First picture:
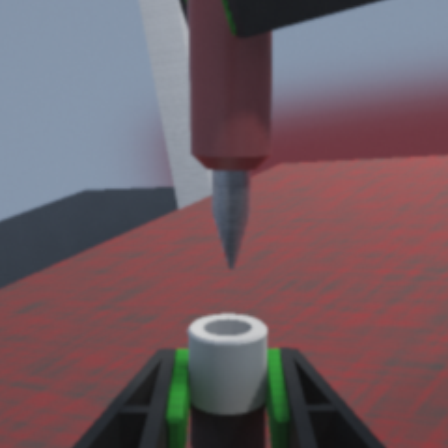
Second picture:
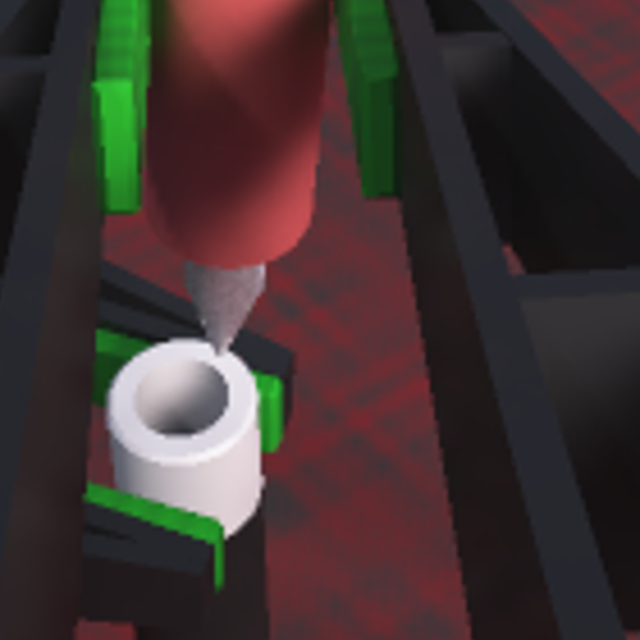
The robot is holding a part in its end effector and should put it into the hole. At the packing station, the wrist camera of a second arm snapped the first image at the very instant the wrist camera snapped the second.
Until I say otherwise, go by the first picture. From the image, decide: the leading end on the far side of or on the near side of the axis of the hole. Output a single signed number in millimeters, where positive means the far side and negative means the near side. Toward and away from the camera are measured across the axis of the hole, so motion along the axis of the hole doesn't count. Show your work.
The first picture: leading end at [231, 269], hole at [227, 327]
The second picture: leading end at [220, 351], hole at [181, 397]
Let g be the gap along the axis, d the offset away from the first picture's camera, and s the offset to the right in the first picture
s ≈ 0.6 mm
In the first picture it looks 8.3 mm out along the axis: 0.93 g + 0.36 d = 8.3
In the second picture it looks 3.0 mm across the axis (right is positive): 0.9 d - 0.43 s = 3.0
Solving: g = 7.5 mm, d = 3.6 mm
So: +3.6
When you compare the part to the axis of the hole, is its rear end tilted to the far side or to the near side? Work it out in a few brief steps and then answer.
If it were straight, the part would be seen about 73° from end-on
It's seen about 78° from end-on
Its rear end leans 78 - 73 = 5° to the far side, so its leading end points to the near side
So: Far side
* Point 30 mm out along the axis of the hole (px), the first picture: [226, 109]
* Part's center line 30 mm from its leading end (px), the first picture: [230, 47]
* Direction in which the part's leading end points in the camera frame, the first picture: [-0.01, 0.96, 0.29]
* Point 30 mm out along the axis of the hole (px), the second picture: [156, 111]
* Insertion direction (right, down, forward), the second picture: [0.00, 0.78, 0.62]
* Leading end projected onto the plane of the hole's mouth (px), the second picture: [224, 415]
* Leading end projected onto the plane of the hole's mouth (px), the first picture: [231, 318]
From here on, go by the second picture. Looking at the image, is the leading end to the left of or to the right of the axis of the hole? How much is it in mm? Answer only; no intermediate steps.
Right, 3.0 mm
